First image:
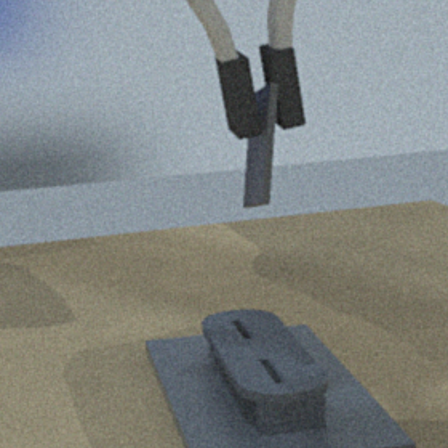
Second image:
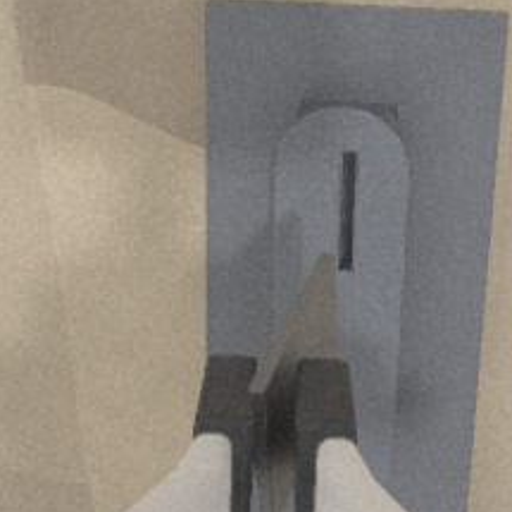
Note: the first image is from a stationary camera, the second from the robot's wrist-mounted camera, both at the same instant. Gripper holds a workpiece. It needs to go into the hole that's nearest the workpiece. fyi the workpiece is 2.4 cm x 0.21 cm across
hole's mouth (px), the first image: (271, 369)
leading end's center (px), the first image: (255, 206)
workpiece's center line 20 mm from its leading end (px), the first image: (260, 132)
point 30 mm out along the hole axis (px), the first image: (267, 268)
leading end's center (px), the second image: (331, 317)
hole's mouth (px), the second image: (347, 213)
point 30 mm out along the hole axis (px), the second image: (328, 273)
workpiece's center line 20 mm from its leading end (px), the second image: (290, 402)
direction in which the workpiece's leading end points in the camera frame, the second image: [0.33, -0.48, 0.81]
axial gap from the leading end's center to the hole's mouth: 48.1 mm
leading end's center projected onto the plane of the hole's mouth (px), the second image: (359, 212)
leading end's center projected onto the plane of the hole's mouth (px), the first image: (263, 370)

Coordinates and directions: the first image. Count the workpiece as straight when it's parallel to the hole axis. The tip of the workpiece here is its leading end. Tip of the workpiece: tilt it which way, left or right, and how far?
6.8° to the right

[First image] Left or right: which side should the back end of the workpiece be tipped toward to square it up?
Left

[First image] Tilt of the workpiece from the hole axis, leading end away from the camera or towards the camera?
towards

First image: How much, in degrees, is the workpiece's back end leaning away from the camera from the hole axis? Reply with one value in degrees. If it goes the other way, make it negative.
13.9

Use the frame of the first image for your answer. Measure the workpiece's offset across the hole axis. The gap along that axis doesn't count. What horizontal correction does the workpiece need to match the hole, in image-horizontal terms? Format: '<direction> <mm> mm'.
right 2.4 mm

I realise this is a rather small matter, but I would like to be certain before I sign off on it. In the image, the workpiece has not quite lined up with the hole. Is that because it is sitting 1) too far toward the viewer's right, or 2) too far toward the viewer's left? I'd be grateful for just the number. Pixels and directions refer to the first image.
2

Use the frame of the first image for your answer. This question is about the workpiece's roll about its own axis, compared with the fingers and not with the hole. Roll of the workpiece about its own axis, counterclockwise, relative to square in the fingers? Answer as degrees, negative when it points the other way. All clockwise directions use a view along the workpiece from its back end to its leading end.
5.0

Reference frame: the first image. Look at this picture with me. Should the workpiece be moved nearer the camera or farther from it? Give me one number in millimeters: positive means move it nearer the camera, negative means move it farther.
-0.8 mm

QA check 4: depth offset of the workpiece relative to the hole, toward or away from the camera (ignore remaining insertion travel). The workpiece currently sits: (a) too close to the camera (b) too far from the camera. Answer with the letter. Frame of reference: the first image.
a

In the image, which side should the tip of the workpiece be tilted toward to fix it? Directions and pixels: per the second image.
Left

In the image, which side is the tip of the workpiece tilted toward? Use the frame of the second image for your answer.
Right
